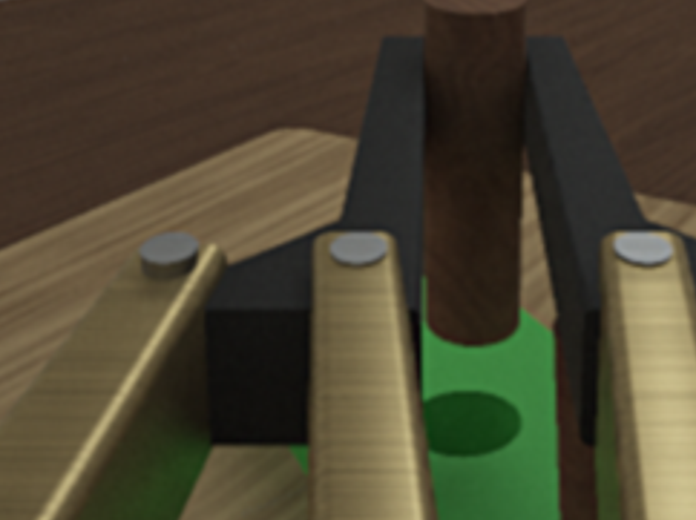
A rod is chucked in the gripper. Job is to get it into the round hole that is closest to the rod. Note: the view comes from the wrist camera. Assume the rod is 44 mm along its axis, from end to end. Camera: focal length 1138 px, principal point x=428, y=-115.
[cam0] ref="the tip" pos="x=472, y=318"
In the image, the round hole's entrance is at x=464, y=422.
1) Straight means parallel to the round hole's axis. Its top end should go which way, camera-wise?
Away from the camera.
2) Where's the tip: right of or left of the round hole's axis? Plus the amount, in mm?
Right, 1.6 mm
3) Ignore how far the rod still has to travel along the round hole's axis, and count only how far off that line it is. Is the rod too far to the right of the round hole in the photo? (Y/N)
Y
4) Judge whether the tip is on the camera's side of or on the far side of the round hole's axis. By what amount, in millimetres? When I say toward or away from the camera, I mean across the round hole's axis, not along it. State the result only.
Camera's side, 2.1 mm
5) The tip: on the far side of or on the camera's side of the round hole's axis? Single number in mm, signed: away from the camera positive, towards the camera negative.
-2.1
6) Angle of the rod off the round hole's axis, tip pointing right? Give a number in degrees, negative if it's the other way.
-2.6
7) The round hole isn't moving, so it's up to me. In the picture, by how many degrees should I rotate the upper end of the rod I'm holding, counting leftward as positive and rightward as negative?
2.6°
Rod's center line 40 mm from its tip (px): x=475, y=28
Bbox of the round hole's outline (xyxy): [407, 390, 521, 457]
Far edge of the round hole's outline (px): x=463, y=390
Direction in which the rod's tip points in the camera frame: [0.00, 0.98, 0.22]
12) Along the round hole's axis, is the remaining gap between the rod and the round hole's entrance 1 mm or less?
No
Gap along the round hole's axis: 15.7 mm
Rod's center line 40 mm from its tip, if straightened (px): x=460, y=18
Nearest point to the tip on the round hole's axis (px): x=459, y=310
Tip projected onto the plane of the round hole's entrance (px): x=477, y=430
